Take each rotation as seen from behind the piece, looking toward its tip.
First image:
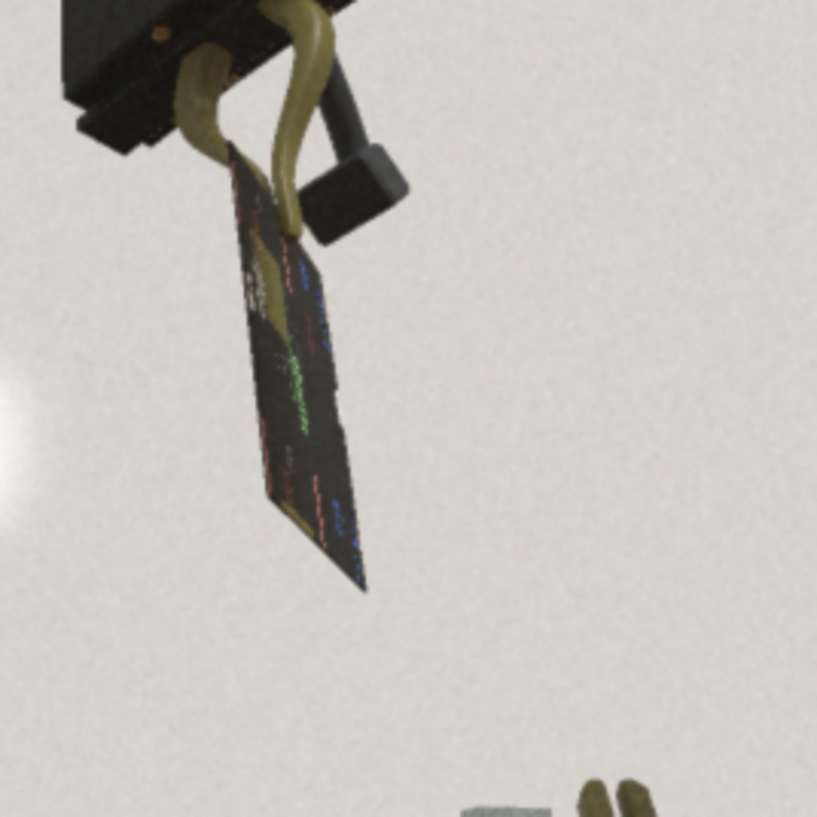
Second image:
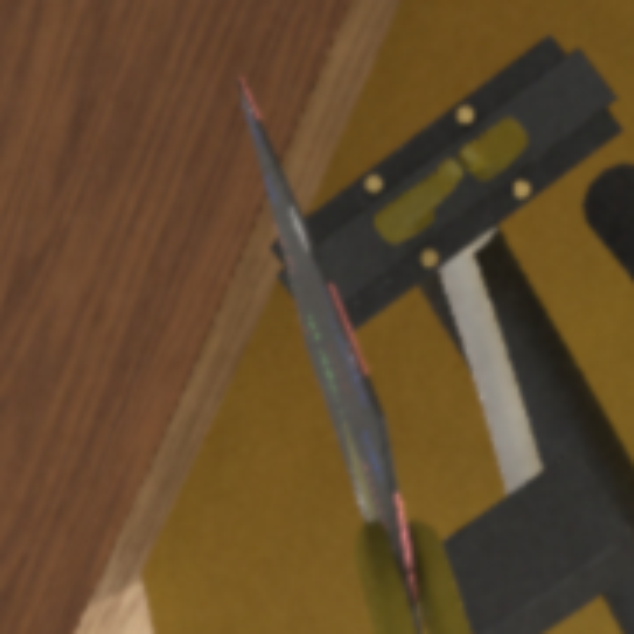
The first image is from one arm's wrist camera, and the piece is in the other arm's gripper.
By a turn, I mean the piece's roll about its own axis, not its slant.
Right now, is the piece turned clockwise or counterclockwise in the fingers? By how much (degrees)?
Counterclockwise, 19°
